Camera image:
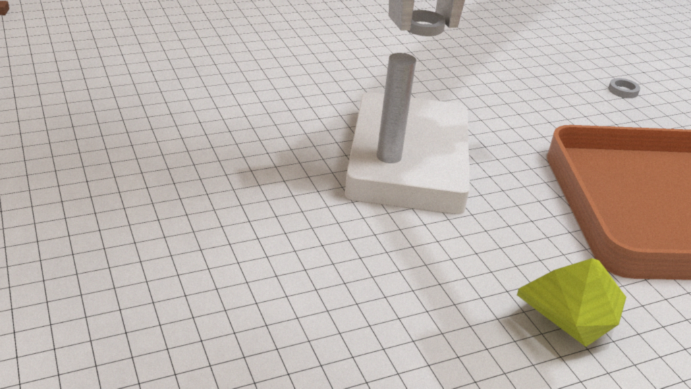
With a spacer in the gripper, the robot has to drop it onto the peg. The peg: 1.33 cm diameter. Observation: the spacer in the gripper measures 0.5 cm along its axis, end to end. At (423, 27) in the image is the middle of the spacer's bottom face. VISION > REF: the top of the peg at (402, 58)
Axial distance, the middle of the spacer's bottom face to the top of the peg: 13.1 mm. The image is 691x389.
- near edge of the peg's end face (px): (401, 64)
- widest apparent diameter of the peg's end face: 27 px
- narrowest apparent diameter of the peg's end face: 12 px
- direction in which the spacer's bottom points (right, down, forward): [-0.07, 0.80, 0.59]
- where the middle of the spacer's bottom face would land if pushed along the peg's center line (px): (419, 52)

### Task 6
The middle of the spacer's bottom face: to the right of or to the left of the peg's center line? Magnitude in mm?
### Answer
right, 7.9 mm

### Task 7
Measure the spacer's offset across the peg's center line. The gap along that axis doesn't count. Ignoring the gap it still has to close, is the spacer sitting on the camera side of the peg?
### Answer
No

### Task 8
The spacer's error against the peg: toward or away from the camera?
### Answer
Away
